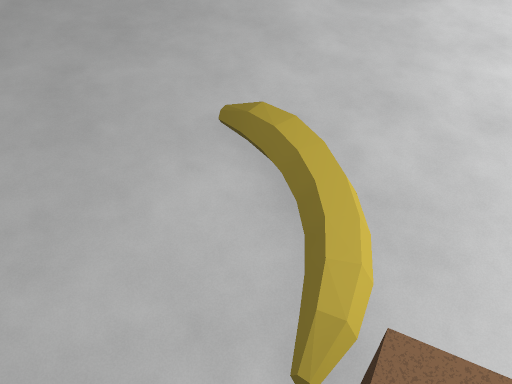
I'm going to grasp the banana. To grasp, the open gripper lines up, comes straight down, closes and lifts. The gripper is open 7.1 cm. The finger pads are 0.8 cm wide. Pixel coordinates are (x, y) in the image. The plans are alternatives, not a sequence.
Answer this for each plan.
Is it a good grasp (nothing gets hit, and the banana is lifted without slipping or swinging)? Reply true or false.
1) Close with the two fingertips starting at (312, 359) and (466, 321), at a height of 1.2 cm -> false
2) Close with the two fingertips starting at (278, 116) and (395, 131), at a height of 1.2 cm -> false
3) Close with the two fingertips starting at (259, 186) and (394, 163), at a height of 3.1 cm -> false
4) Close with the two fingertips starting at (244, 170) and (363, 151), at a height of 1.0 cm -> true
